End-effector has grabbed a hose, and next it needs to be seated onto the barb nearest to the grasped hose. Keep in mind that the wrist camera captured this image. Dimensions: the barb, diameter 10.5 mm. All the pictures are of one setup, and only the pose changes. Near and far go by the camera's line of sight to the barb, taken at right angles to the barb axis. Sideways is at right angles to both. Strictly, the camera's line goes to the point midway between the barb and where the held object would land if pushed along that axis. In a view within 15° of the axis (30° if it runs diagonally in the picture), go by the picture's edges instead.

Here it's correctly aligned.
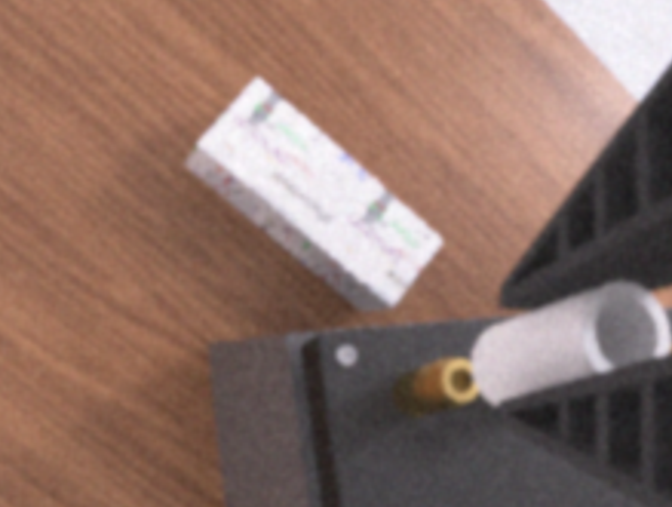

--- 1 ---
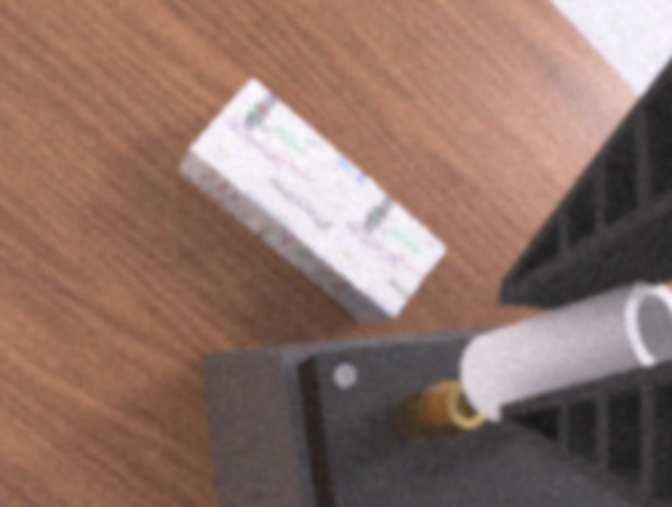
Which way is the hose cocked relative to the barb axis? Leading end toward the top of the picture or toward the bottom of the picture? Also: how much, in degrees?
down, 2 degrees
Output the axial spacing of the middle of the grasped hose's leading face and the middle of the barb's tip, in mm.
11 mm

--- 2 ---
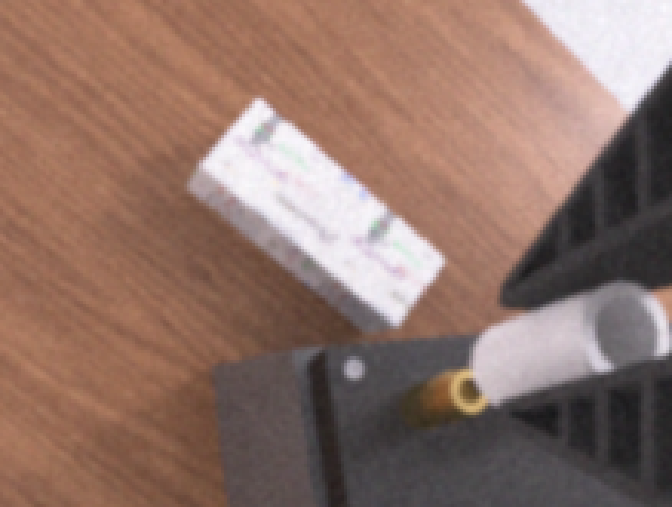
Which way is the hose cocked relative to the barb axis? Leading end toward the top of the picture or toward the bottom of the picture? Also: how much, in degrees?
up, 2 degrees
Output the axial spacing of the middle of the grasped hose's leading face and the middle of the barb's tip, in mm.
20 mm

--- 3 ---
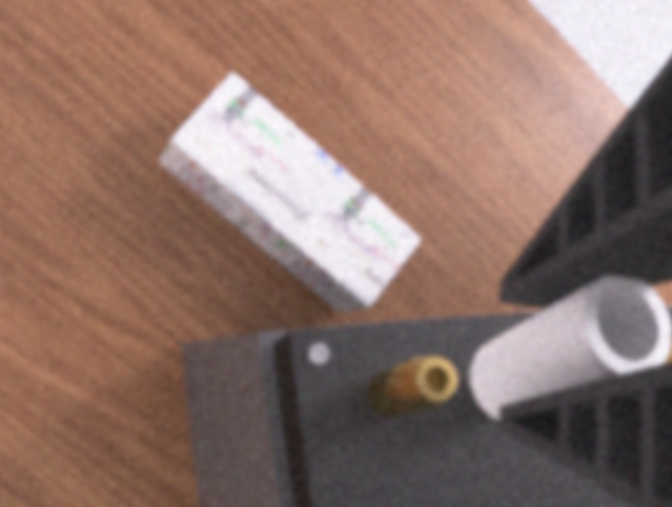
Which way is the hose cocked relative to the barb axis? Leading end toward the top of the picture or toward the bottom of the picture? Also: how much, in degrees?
down, 6 degrees
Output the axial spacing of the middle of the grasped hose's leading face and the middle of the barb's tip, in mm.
17 mm

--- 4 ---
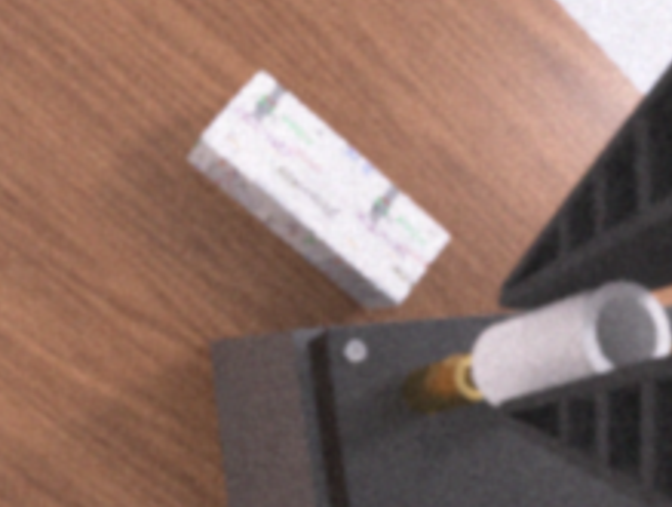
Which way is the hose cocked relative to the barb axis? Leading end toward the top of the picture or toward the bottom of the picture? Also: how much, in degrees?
0 degrees
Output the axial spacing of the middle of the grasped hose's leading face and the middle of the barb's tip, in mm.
15 mm

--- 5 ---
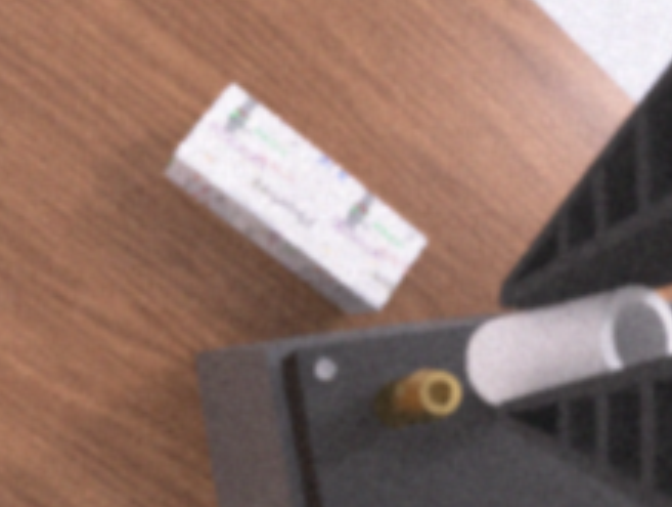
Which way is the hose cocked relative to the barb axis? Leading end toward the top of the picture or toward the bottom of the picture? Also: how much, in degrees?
up, 3 degrees
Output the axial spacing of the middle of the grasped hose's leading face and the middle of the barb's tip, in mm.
20 mm

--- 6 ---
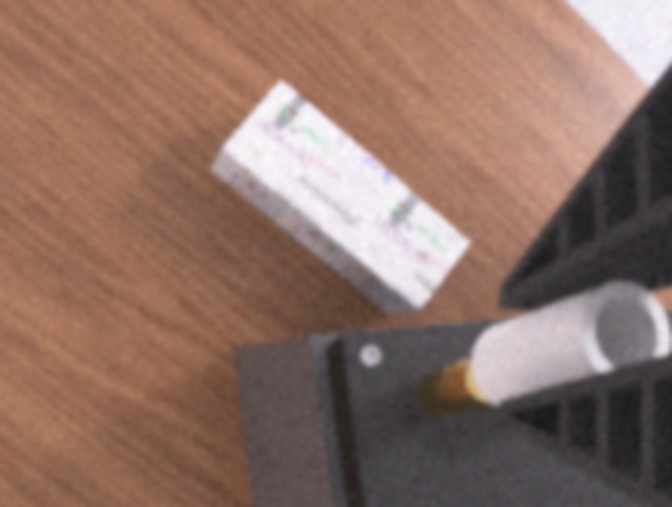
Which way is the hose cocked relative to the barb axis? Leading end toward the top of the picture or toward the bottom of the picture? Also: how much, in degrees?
up, 1 degree
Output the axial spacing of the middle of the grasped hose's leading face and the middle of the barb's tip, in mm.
18 mm

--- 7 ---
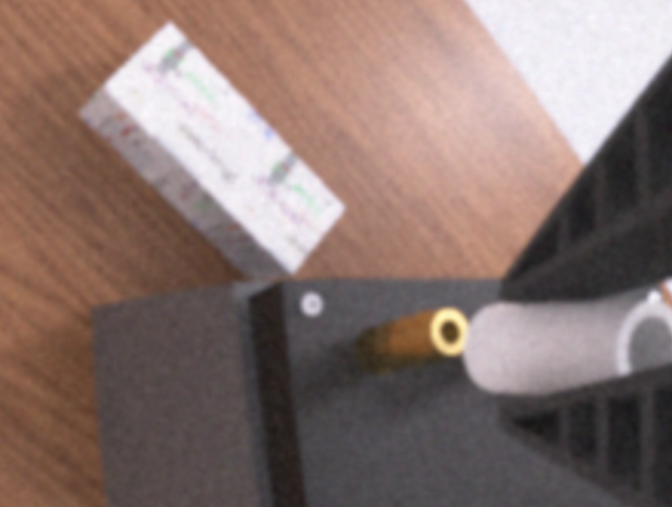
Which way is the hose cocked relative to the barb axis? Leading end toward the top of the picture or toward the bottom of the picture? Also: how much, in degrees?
up, 8 degrees
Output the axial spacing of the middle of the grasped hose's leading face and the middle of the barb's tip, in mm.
13 mm
